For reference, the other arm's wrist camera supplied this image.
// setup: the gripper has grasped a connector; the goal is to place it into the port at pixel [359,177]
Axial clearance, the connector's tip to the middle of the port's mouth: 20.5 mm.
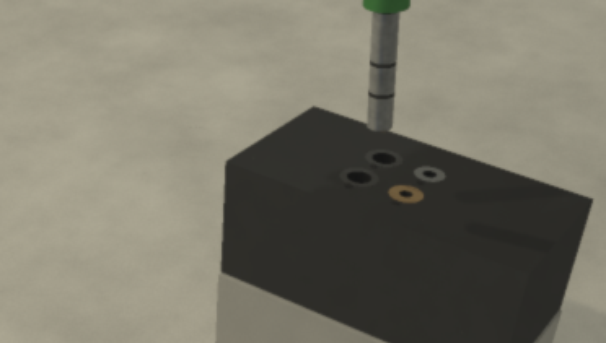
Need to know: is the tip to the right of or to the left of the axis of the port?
right
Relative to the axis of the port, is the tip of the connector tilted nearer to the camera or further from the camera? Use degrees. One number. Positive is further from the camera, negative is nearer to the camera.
-1.1
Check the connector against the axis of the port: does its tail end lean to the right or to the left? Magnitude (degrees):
left, 4.8°
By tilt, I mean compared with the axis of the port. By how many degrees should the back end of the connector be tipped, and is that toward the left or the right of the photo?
4.8°, toward the right.
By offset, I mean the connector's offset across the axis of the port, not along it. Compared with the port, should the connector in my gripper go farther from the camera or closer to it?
It should go farther from the camera.
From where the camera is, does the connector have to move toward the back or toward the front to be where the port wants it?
back
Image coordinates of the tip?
(379, 129)
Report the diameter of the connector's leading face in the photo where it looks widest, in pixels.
18 px
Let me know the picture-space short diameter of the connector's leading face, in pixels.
7 px
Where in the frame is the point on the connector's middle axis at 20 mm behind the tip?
(384, 49)
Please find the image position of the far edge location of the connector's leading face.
(380, 125)
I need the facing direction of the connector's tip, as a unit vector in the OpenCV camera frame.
[0.01, 0.79, 0.61]
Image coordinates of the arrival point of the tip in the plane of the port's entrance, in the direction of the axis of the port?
(369, 202)
